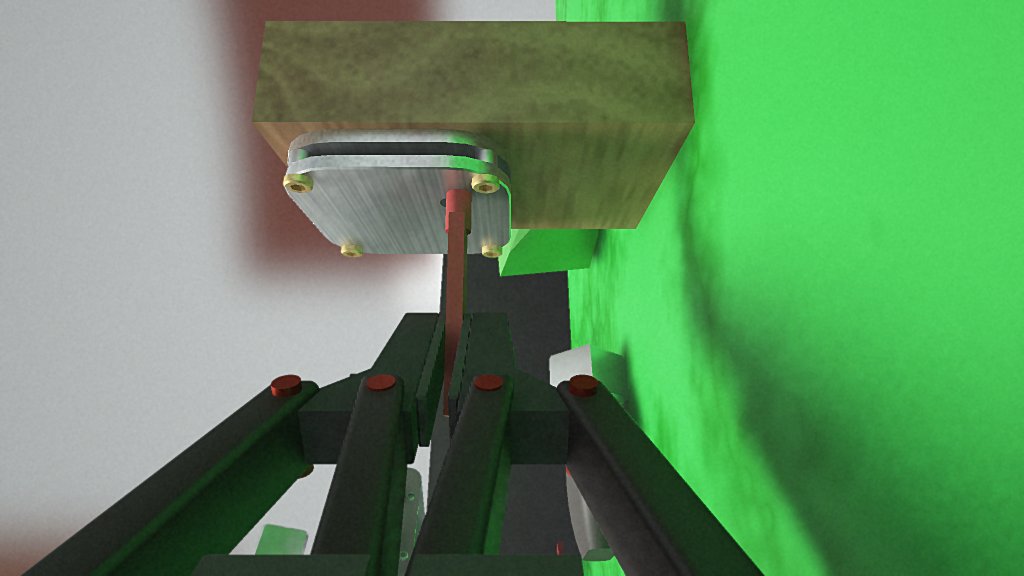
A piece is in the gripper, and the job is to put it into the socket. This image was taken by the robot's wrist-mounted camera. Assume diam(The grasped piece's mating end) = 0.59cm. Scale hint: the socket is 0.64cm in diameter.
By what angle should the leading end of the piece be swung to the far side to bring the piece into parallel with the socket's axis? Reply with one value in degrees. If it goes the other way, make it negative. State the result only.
2
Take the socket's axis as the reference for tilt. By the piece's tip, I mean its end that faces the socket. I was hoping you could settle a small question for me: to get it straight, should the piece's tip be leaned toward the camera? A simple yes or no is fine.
No
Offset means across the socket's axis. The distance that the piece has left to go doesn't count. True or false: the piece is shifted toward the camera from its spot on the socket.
True
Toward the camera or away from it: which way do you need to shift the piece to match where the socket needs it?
Away
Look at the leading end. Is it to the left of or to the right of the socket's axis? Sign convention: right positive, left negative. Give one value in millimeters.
1.3
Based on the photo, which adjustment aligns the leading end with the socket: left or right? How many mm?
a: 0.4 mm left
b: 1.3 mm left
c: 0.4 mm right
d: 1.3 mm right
b
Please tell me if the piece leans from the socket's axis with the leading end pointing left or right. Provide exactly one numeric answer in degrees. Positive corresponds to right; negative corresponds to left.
0
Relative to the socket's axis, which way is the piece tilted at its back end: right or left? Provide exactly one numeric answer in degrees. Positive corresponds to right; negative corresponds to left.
0
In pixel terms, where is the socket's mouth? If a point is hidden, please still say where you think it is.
(453, 203)
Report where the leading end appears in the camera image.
(459, 193)
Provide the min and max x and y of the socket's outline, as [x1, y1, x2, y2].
[439, 197, 466, 208]
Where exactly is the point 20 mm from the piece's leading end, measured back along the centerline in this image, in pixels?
(457, 277)
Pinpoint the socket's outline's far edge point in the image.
(453, 208)
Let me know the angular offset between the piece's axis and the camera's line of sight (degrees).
67
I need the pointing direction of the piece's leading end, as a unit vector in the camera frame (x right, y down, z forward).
[0.00, -0.97, 0.24]
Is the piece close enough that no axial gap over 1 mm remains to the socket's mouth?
Yes
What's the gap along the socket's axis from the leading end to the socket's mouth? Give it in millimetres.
0.2 mm
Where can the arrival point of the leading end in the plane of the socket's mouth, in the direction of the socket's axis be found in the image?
(459, 192)
